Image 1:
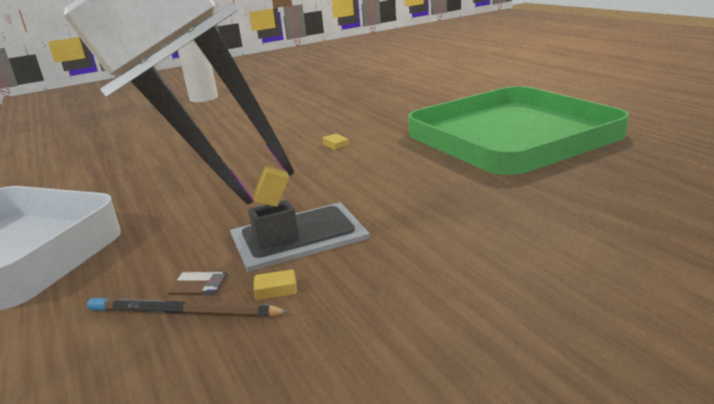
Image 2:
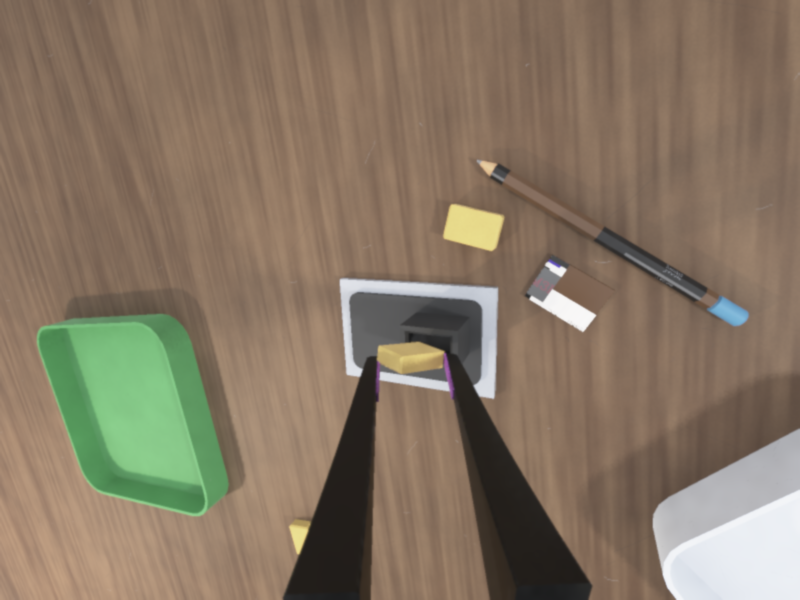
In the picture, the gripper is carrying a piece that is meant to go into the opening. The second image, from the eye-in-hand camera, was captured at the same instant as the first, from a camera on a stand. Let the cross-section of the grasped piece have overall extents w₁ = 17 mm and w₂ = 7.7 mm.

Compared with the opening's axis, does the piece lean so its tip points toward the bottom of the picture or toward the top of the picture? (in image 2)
Down
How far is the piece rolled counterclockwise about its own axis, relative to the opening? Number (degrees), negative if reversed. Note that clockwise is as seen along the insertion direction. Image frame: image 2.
-3
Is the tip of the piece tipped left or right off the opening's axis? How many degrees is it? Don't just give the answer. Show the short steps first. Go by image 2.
Tip at (431, 354)
20 mm back along its center line: (399, 358)
If it were straight, that would be at (416, 371)
The difference has a component of 19.7 px left
At about 2.17 px/mm, that's 19.7 / 2.17 = 9.1 mm
Its back end leans asin(9.1 / 20) = 27° that way, so its tip points right
=> 27 degrees right
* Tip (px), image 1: (264, 202)
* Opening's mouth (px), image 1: (271, 209)
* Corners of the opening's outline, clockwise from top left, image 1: (254, 209), (283, 202), (288, 208), (258, 216)
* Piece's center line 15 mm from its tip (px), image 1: (271, 184)
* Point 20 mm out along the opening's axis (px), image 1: (266, 183)
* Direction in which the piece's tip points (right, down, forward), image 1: [-0.41, 0.82, 0.40]
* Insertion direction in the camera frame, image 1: [0.08, 0.90, 0.43]
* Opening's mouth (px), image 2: (428, 347)
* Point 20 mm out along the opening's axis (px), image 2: (413, 363)
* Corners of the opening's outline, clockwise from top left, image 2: (407, 333), (449, 338), (449, 362), (408, 356)
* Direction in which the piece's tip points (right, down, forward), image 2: [0.76, 0.00, 0.65]
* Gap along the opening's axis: 6.5 mm
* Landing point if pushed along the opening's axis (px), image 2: (436, 349)
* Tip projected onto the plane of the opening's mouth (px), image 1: (265, 210)
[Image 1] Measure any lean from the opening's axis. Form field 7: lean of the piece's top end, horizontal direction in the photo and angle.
Right, 28°
